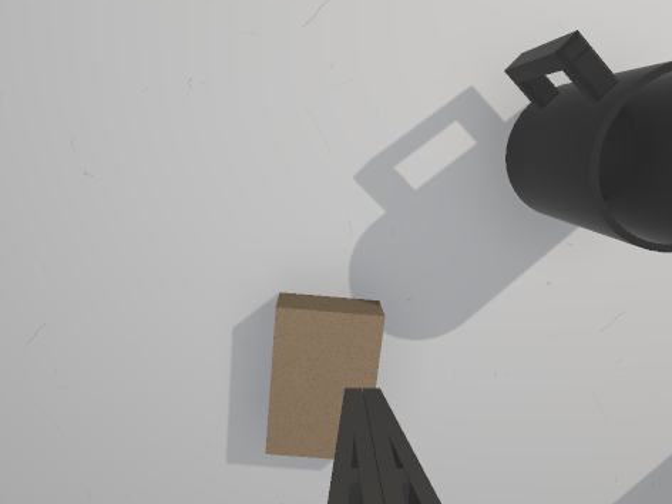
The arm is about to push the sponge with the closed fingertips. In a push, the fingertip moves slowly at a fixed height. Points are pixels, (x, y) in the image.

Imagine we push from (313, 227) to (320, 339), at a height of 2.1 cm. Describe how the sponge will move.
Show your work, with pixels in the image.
In the image, it goes mostly down.
The center of mass is at (322, 376). Projected to the push's height, it's at (322, 382).
The push's line passes through the center of mass.
Pushing down, through the center of mass, slides it with almost no turn.
Answer: It slides along with almost no turn.
